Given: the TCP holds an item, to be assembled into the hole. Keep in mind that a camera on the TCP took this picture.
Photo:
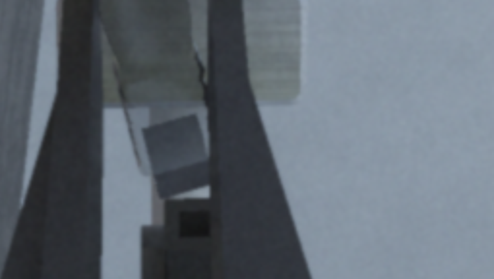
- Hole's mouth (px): (209, 223)
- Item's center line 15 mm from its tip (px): (163, 90)
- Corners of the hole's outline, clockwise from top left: (178, 210), (239, 210), (240, 236), (179, 237)
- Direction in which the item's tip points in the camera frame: [0.15, 0.65, 0.74]
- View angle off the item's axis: 38°
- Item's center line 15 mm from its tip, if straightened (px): (183, 94)
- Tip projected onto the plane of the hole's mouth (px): (183, 226)

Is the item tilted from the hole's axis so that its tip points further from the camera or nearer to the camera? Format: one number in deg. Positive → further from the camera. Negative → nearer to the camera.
-2

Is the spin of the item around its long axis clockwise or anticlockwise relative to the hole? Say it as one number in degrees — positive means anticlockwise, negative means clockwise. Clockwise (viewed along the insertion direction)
14

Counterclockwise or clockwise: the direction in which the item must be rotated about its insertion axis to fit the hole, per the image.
clockwise

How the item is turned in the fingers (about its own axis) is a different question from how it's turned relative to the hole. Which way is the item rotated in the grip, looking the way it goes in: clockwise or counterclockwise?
counterclockwise

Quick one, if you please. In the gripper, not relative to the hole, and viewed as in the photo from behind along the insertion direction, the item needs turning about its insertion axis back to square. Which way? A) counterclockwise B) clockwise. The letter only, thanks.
B

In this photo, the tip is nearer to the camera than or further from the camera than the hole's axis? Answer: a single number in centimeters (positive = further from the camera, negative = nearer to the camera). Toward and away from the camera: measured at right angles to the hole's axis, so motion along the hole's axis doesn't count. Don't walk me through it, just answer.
-0.04
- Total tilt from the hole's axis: 8°
